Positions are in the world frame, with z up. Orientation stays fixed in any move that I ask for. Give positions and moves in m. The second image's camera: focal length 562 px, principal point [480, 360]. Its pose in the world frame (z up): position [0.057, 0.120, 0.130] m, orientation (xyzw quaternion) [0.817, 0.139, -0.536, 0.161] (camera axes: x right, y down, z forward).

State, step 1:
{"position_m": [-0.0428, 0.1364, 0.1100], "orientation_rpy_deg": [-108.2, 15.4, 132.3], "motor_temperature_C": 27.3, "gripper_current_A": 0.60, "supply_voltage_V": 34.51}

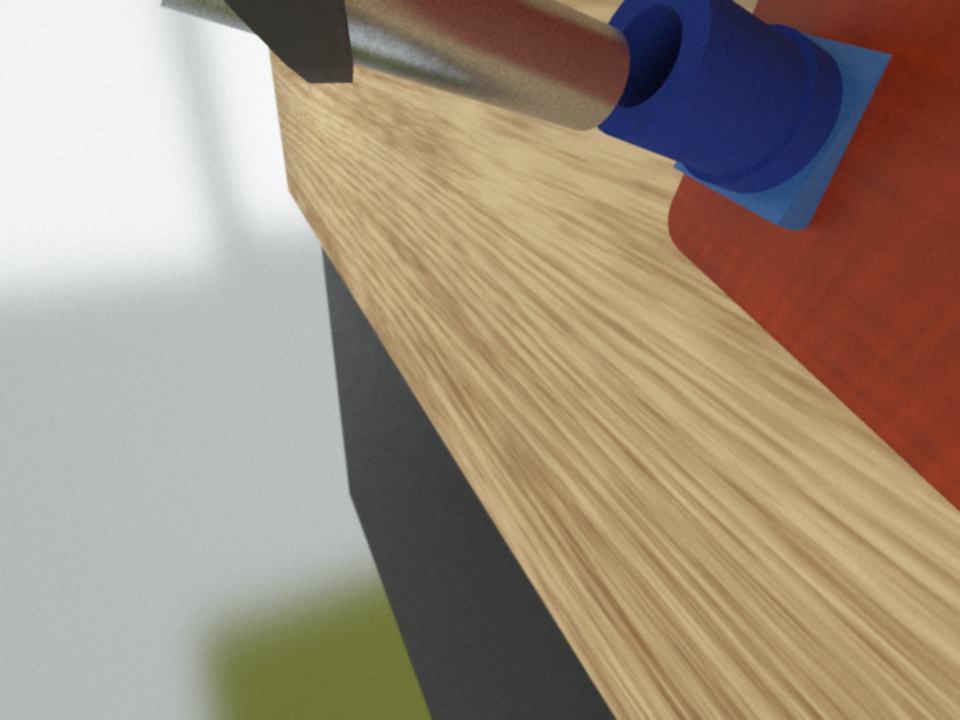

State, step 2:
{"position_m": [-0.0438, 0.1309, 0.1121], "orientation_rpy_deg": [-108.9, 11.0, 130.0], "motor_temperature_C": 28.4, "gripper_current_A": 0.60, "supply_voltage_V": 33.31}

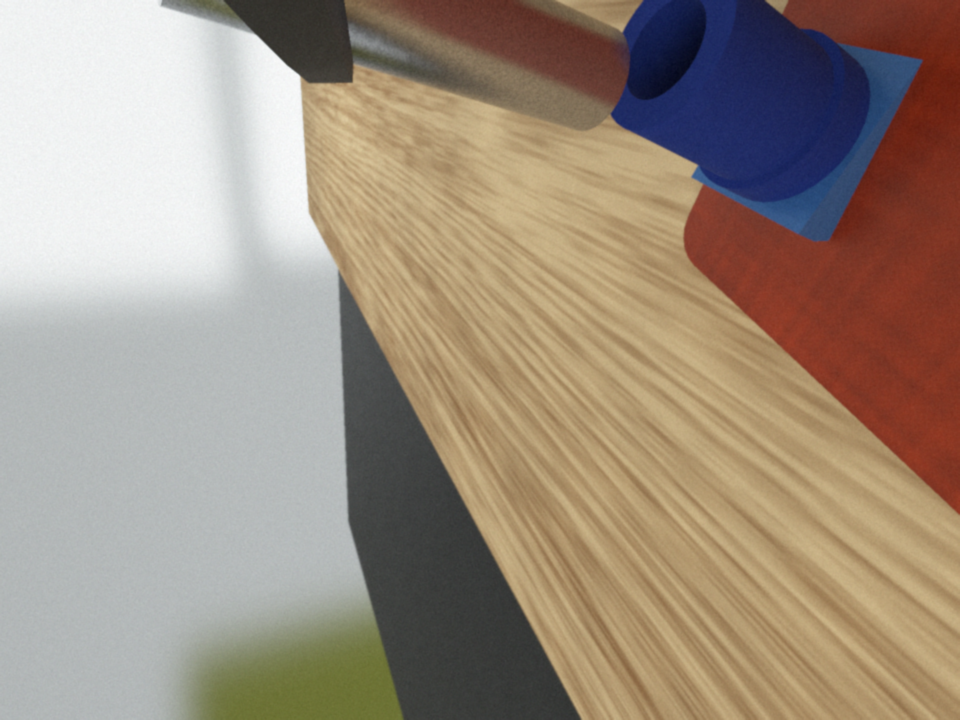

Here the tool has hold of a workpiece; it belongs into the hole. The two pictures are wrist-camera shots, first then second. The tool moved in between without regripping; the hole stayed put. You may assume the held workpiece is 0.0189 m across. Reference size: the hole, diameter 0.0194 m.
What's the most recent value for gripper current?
0.60 A
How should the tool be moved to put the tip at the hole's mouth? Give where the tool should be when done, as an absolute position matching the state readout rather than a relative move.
[-0.0421, 0.1373, 0.0976]
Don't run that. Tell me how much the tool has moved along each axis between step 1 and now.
[-0.0010, -0.0055, 0.0021]
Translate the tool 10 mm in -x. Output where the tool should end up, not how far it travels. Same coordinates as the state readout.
[-0.0538, 0.1309, 0.1121]
